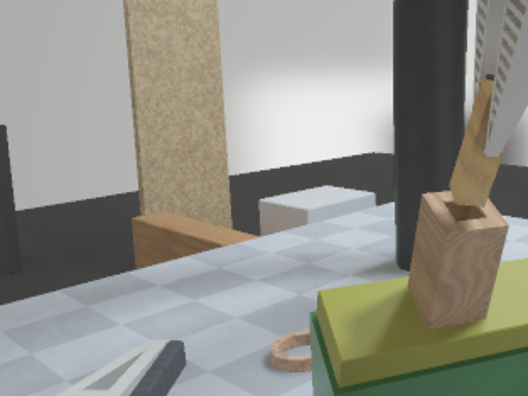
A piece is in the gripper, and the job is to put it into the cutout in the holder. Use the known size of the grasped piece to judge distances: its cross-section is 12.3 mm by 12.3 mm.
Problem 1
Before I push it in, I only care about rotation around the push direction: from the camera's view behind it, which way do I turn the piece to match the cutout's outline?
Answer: Counterclockwise
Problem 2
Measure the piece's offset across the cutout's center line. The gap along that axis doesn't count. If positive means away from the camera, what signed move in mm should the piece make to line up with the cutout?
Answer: +4 mm
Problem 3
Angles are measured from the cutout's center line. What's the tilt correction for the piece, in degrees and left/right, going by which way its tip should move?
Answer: 6° right
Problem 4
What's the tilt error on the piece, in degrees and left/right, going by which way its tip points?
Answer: 6° left
